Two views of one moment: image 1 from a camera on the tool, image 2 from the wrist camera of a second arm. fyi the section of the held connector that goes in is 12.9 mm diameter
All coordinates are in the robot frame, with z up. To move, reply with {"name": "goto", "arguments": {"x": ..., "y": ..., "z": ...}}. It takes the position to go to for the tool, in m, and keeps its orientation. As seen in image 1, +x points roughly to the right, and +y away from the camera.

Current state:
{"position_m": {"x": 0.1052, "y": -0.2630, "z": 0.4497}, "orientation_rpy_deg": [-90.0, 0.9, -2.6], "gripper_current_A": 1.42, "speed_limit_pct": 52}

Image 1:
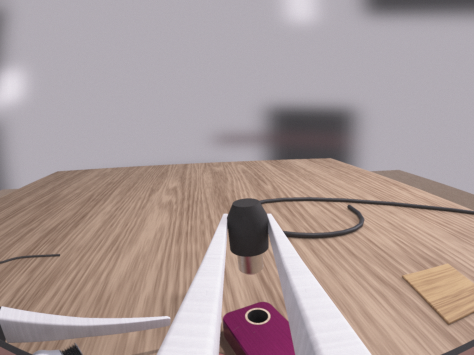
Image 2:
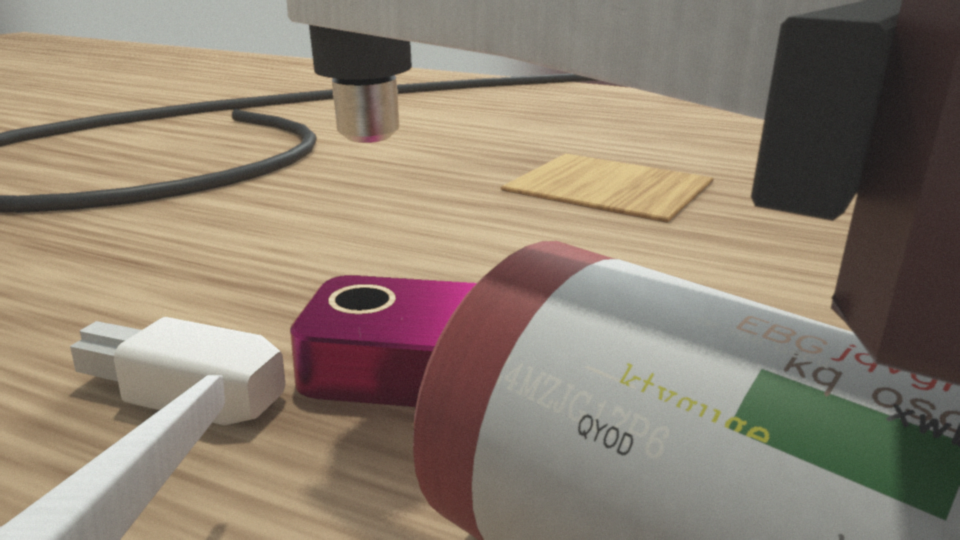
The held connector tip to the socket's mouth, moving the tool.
{"name": "goto", "arguments": {"x": 0.1106, "y": -0.2547, "z": 0.4079}}
